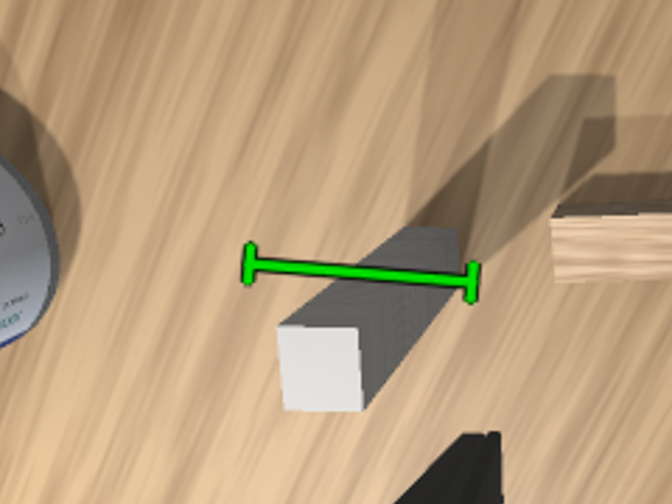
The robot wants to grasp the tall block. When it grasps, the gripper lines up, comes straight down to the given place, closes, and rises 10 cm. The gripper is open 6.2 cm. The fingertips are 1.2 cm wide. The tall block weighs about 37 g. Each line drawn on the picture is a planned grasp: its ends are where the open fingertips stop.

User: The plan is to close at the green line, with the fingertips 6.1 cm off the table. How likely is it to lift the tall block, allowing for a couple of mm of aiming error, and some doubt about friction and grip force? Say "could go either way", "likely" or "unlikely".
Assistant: likely
